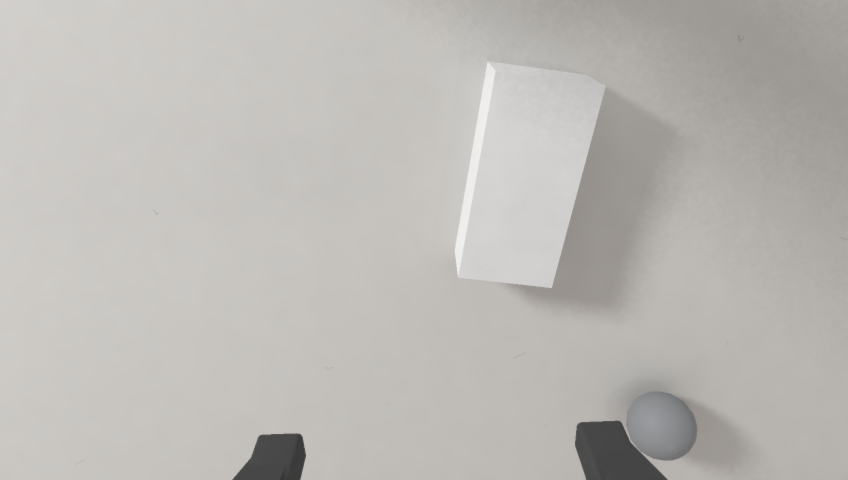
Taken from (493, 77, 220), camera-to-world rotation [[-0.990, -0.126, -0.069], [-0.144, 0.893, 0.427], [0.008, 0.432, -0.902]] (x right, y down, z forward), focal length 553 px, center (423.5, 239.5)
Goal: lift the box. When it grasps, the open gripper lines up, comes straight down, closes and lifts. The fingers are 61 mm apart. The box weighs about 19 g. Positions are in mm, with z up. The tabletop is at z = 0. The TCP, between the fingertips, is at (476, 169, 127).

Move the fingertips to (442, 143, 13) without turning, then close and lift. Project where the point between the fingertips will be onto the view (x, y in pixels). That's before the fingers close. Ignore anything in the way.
(525, 180)

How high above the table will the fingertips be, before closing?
13 mm

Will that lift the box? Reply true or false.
true

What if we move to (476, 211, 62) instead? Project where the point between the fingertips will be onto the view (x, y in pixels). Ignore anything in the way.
(415, 389)

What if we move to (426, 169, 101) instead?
(617, 386)

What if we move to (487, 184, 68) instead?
(392, 334)

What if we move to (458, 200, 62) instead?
(467, 371)

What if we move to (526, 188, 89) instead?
(256, 372)

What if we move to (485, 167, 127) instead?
(400, 428)

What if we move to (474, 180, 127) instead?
(437, 474)

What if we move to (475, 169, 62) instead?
(434, 290)
